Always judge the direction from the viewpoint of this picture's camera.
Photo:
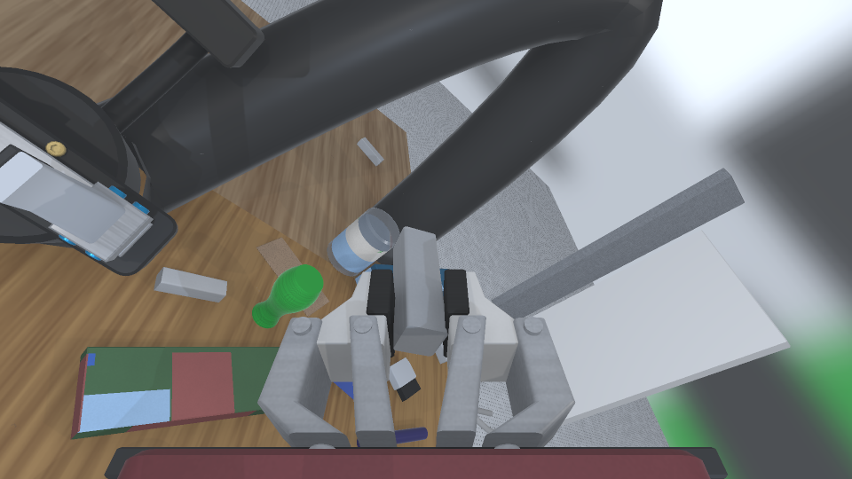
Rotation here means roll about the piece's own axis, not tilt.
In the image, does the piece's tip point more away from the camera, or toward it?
away
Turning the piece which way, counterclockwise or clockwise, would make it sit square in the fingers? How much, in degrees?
22° counterclockwise
